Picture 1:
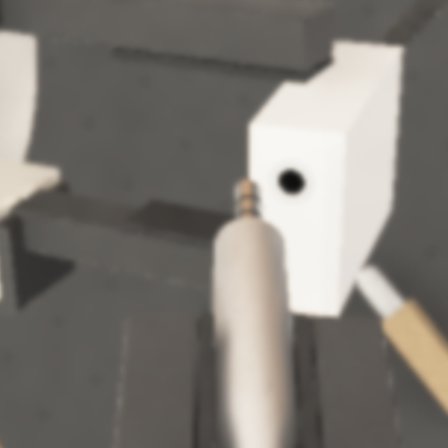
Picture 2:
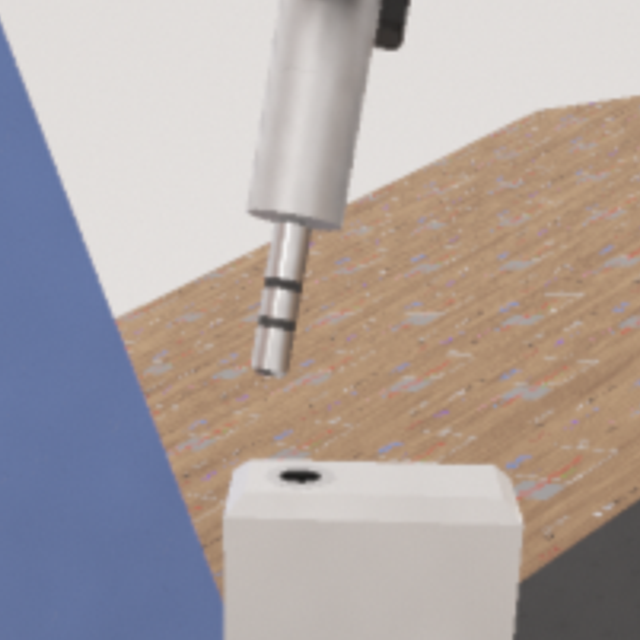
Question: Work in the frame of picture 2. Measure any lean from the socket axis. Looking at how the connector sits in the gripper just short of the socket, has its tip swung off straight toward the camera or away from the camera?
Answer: Its tip has swung 17.1° toward the camera.
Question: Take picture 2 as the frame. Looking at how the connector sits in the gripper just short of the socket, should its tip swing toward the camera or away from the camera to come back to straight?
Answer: Its tip should swing 17.1° away from the camera.
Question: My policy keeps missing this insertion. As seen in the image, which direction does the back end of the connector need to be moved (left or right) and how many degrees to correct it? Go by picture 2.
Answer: Left, 9.1 degrees
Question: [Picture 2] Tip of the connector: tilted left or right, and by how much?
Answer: Left by 9.1°
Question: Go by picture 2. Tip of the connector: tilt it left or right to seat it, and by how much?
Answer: Right by 9.1°
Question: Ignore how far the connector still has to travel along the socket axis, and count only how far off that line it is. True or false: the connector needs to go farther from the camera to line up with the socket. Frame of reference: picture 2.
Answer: True
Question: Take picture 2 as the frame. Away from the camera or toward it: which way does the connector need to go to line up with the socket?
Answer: away
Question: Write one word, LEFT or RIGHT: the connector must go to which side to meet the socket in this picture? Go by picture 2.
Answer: RIGHT
